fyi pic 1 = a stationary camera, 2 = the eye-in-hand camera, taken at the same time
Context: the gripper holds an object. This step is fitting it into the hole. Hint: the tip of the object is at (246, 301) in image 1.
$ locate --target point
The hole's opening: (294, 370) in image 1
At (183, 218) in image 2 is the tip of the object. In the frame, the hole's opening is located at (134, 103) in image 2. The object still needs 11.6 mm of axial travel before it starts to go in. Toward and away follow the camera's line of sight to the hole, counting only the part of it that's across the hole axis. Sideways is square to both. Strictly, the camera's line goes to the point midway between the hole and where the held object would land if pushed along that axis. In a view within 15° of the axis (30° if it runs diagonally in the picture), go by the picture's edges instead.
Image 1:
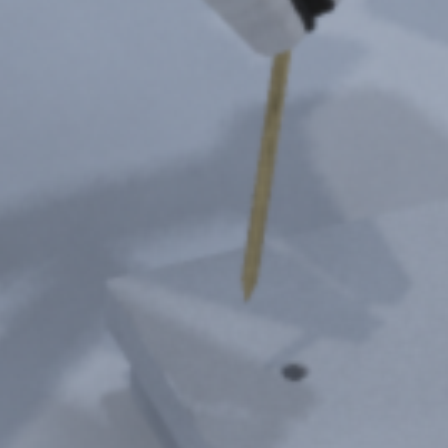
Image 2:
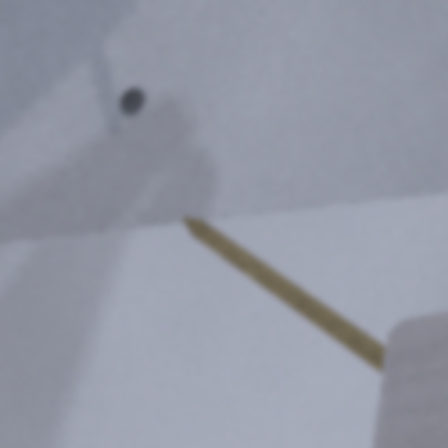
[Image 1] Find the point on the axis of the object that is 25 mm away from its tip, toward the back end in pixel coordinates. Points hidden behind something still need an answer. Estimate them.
(275, 103)

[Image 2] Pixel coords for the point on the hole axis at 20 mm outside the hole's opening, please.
(255, 199)

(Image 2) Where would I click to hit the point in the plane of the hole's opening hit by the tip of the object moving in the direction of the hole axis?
(119, 162)

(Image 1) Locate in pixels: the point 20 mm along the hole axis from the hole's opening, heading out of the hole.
(301, 233)

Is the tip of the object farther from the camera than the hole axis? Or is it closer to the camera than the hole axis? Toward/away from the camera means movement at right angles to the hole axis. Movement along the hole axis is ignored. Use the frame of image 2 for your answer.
farther

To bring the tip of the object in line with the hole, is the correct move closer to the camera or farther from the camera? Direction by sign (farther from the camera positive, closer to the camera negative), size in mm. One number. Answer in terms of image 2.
-3.1

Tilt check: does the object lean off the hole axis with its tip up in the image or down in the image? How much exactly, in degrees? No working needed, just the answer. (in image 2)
down, 4 degrees

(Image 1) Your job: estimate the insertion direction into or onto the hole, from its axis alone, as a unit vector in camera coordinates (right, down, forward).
[-0.01, 0.82, 0.58]

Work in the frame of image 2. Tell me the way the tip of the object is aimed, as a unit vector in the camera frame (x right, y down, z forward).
[-0.55, -0.47, 0.69]

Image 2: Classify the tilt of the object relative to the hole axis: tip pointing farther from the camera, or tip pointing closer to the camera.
farther

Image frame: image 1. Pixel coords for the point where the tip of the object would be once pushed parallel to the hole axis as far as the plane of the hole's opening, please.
(243, 380)

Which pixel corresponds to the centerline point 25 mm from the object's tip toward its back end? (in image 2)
(341, 329)

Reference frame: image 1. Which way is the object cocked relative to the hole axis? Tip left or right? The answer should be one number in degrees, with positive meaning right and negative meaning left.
-5

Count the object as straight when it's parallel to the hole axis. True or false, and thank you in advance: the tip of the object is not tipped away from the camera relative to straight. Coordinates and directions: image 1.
True
